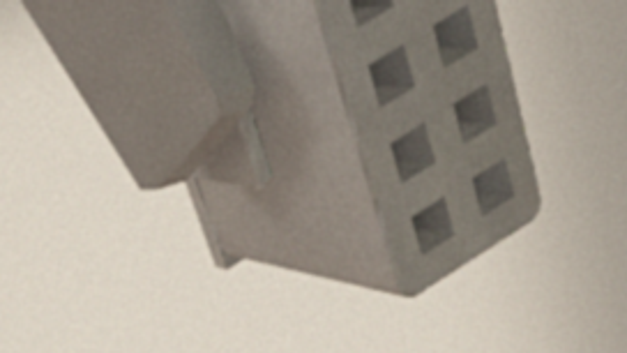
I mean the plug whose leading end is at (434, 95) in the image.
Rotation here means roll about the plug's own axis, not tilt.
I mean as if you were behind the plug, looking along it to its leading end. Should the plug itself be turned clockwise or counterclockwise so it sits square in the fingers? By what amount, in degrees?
counterclockwise, 14°
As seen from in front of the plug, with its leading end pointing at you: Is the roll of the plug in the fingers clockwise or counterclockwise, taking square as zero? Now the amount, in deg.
counterclockwise, 14°
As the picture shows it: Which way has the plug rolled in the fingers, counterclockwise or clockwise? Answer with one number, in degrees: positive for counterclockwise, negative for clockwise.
14
